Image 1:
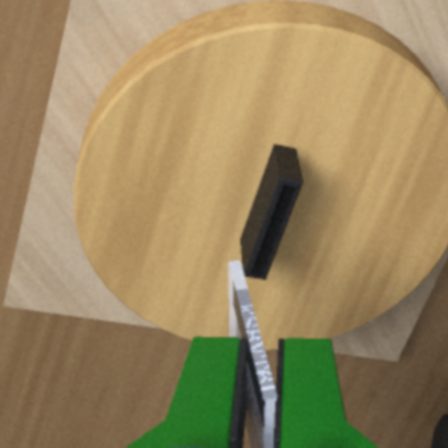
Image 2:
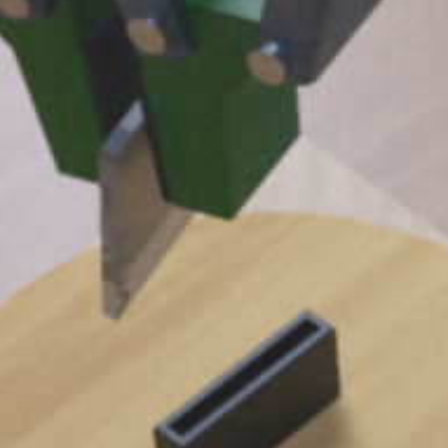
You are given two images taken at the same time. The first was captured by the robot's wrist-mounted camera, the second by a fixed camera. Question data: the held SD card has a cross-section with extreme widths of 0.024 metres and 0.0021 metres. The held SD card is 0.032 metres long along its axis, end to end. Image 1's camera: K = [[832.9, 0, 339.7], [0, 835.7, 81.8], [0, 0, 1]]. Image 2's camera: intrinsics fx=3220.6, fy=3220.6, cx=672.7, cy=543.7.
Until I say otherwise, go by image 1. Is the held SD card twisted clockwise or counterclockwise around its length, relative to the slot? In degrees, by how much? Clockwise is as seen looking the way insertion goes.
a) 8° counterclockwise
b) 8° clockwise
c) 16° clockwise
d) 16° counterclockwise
d
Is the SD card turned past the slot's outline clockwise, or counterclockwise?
counterclockwise
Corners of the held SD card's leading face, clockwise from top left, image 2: (202, 179), (217, 186), (117, 322), (102, 315)
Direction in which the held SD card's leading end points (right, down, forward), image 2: [-0.14, 0.51, 0.85]
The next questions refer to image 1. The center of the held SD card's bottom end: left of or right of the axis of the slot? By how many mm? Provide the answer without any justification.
Left, 9.3 mm
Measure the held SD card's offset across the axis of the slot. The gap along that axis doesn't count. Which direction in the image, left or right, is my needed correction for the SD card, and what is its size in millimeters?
Right, 9.3 mm
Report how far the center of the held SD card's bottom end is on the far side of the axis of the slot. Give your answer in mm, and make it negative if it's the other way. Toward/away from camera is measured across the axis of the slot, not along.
0.8
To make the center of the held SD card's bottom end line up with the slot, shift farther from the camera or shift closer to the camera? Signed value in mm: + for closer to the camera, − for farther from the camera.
0.8
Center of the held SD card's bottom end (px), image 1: (234, 307)
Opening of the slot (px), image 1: (272, 231)
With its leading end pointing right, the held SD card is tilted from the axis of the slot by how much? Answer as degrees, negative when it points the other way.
-7
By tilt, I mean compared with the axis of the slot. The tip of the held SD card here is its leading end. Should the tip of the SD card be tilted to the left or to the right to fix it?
The tip should be tilted to the right.
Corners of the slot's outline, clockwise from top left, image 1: (283, 184), (296, 186), (262, 276), (250, 274)
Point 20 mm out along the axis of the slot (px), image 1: (281, 295)
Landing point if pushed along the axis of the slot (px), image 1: (229, 239)
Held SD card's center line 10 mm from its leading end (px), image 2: (160, 200)
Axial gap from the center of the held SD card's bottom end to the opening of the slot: 20.7 mm
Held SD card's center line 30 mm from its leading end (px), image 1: (266, 437)
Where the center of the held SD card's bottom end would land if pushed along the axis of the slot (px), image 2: (175, 359)
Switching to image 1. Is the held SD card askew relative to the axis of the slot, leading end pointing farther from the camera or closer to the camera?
Closer
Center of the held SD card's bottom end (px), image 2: (160, 249)
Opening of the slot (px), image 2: (245, 376)
